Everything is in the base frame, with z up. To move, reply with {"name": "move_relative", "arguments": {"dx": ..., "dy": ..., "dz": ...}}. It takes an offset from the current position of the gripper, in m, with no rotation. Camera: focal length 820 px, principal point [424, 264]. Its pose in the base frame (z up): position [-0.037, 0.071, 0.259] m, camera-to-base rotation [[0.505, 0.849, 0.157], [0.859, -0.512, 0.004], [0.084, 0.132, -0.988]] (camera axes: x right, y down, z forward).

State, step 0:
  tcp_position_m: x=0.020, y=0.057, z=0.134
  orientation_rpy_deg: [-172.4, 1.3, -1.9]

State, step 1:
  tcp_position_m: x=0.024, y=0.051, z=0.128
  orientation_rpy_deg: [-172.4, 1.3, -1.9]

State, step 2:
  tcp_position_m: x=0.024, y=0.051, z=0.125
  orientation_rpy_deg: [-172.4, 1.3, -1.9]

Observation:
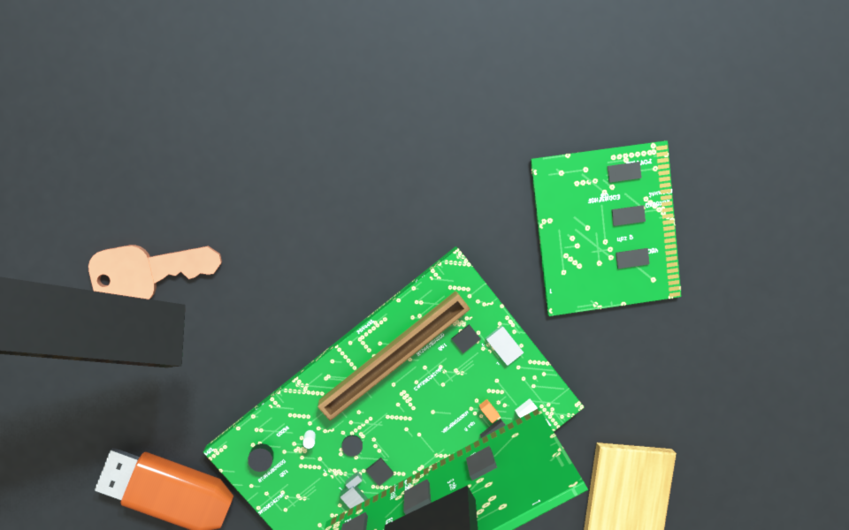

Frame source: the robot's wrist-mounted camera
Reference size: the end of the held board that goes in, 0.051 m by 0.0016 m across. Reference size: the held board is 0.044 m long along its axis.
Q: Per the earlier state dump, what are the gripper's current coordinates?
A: x=0.024, y=0.051, z=0.125
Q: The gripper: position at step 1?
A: x=0.024, y=0.051, z=0.128
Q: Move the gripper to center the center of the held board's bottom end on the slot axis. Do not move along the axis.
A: {"name": "move_relative", "arguments": {"dx": -0.005, "dy": -0.002, "dz": 0.000}}
